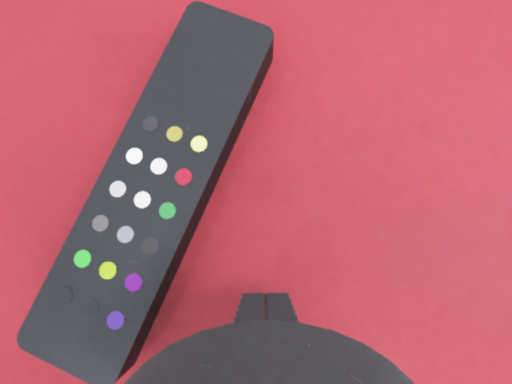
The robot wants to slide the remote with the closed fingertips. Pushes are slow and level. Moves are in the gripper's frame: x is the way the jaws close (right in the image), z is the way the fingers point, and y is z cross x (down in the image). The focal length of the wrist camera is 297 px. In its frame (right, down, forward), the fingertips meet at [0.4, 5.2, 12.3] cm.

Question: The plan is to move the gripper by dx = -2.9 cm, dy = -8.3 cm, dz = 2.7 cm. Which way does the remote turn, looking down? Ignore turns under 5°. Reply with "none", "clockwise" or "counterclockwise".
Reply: counterclockwise
